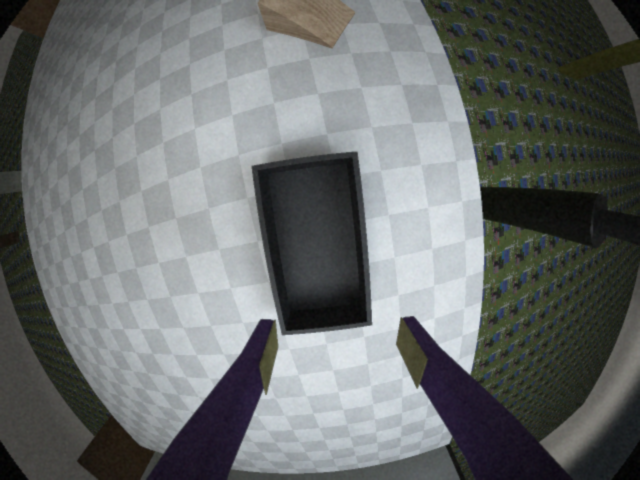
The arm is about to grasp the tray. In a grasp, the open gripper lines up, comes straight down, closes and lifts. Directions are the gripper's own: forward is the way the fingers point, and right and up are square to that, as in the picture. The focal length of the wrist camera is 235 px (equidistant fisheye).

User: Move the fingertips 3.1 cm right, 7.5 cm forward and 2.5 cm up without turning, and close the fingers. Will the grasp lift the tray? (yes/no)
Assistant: yes

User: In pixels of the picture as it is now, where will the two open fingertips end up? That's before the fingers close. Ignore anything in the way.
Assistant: (331, 251) and (408, 250)

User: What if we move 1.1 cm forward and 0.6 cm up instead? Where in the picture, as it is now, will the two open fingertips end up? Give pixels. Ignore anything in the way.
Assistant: (279, 313) and (393, 311)

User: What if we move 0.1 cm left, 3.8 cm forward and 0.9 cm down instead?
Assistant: (285, 312) and (378, 311)
